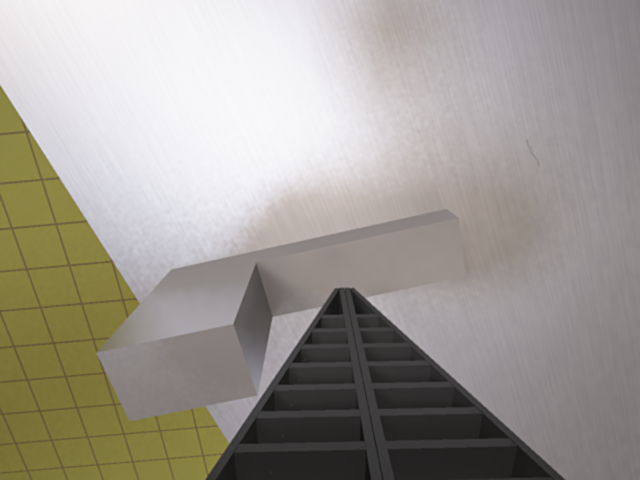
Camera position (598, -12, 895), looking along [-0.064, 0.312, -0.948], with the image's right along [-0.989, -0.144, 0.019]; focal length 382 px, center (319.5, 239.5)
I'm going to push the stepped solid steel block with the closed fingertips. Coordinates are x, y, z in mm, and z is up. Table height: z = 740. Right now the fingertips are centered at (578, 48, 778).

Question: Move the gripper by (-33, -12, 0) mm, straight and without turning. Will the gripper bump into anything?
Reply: No.

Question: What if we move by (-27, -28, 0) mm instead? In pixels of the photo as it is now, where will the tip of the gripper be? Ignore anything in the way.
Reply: (440, 236)
